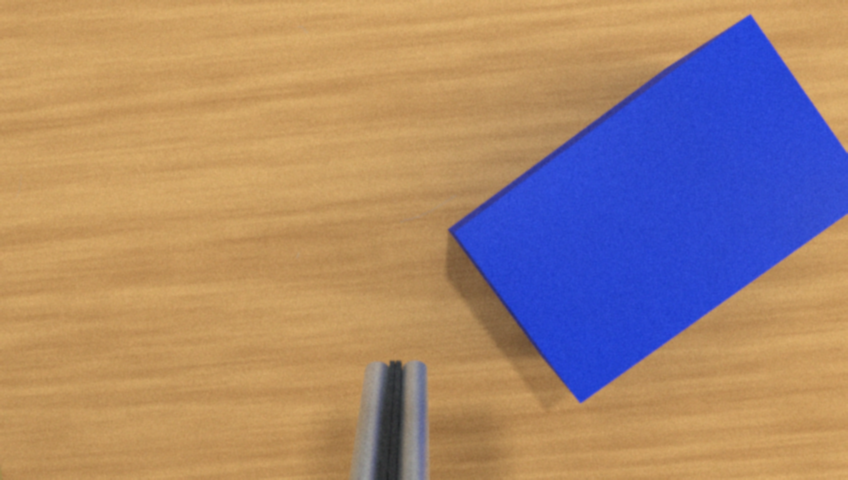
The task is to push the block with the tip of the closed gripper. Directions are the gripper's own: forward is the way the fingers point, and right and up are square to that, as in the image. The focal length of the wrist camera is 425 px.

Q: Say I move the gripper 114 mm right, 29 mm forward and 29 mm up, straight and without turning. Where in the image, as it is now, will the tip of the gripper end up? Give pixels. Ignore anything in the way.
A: (767, 232)

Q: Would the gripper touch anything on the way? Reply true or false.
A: true
